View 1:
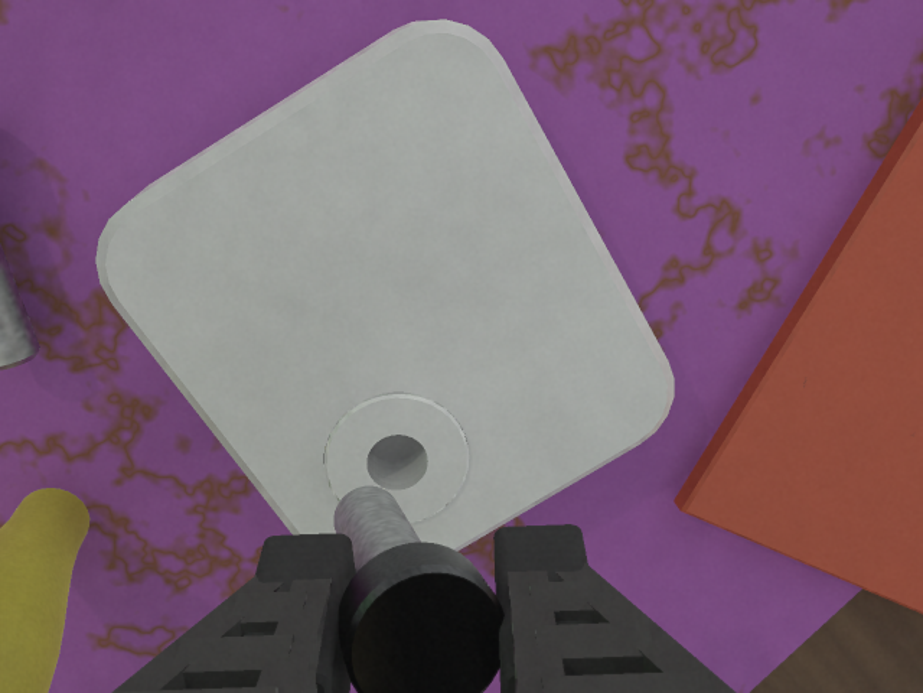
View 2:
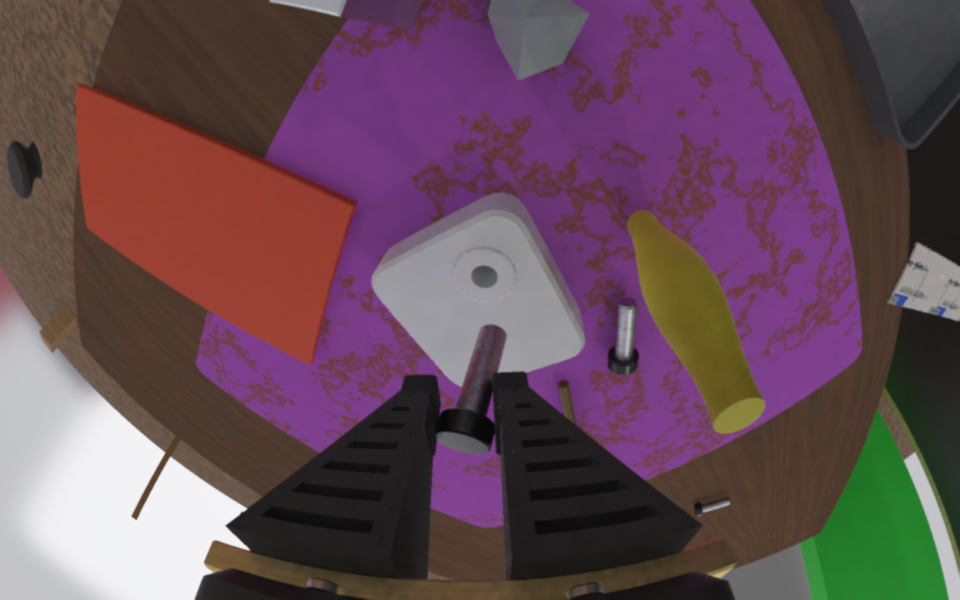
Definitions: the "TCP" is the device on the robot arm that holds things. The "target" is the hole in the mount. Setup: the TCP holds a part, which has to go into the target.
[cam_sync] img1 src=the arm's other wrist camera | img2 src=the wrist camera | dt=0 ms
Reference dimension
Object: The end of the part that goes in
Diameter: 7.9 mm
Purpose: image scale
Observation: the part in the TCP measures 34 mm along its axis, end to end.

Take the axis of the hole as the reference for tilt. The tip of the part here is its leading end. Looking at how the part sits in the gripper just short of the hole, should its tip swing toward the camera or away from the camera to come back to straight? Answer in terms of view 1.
Its tip should swing 10° toward the camera.
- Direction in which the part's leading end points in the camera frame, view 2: [0.24, -0.72, 0.65]
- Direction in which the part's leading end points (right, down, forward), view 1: [-0.25, -0.13, 0.96]
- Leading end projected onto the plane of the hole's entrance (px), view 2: x=498, y=287
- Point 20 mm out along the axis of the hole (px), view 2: x=477, y=316
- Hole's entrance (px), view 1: x=397, y=462
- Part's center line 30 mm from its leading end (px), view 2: x=466, y=428
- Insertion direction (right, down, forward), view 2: [0.11, -0.59, 0.80]
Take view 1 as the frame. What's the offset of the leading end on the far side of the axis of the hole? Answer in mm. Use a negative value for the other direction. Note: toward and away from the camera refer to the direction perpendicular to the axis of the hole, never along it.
-4.2
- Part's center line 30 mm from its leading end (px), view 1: x=418, y=625
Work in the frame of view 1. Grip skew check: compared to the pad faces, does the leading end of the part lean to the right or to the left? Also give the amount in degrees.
Left, 15°
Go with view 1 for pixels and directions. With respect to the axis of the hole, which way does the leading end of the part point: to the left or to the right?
Left
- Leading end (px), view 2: x=493, y=331
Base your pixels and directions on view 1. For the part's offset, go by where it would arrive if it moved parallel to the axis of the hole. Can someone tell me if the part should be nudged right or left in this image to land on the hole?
It should be nudged right.
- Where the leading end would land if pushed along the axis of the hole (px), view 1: x=362, y=439
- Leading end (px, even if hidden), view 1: x=366, y=516
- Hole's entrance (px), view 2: x=484, y=277
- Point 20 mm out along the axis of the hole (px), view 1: x=406, y=536
